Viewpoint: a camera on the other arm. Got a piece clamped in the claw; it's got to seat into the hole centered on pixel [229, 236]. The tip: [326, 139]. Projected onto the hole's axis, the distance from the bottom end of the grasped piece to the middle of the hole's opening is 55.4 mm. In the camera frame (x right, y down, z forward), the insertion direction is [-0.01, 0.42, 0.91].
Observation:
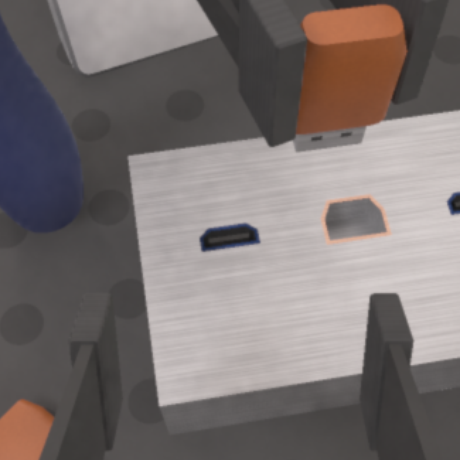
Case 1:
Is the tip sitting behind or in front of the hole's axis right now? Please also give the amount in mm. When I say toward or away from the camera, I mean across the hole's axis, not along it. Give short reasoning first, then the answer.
Tip at [326, 139], hole at [229, 236]
Gap along the axis ≈ 55.4 mm
Pushed straight in, it lands at [303, 252]
Its miss has a component of 9.0 px toward the viewer
Scale that way ≈ 3.27 px/mm
Offset = 9.0 / 3.27 = 2.8 mm
Answer: In front, 2.8 mm
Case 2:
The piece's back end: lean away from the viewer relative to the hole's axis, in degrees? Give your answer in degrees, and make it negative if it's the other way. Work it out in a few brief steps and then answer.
If it were straight, the piece would be seen about 34° from end-on
It's seen about 36° from end-on
Its back end leans 36 - 34 = 2° away from the viewer, so its tip points toward the viewer
Answer: 2
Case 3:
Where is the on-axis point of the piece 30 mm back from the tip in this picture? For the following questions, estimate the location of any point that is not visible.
[349, 38]
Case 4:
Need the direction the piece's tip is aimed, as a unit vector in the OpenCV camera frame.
[-0.04, 0.44, 0.90]
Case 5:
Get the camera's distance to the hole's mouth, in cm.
21.0 cm
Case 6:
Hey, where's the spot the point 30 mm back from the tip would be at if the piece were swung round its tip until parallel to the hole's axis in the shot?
[345, 42]
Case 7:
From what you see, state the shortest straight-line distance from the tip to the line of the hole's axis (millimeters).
21.0 mm
